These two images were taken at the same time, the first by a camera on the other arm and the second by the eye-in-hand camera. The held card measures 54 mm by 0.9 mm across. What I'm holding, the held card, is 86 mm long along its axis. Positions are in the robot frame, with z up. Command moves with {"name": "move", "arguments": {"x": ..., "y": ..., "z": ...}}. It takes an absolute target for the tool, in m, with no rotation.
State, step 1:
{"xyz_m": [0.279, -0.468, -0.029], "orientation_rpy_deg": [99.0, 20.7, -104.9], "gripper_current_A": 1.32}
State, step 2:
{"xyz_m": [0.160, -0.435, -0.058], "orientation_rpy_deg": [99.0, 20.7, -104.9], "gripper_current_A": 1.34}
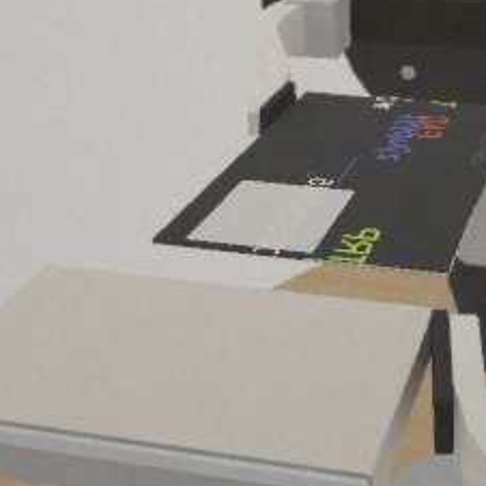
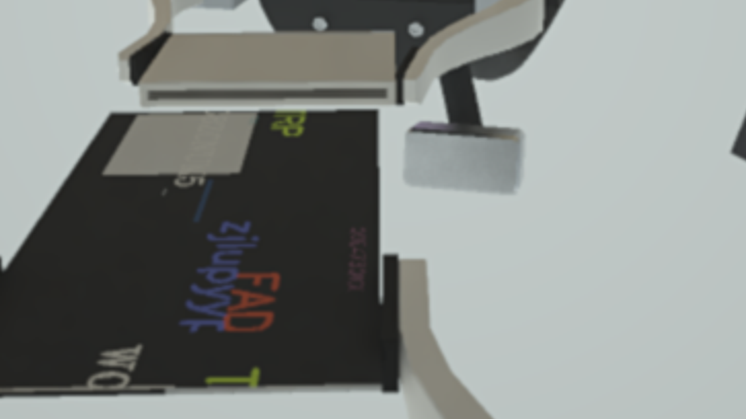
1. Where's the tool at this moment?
[0.160, -0.435, -0.058]
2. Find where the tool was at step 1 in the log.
[0.279, -0.468, -0.029]
